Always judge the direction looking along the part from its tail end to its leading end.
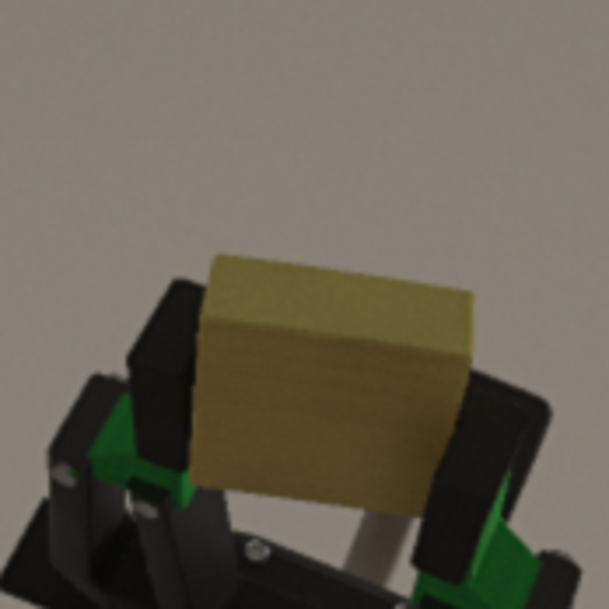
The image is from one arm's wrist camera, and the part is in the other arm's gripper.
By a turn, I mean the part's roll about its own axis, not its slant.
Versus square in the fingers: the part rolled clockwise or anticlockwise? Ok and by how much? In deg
Clockwise, 17°

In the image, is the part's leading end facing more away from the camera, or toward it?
Toward
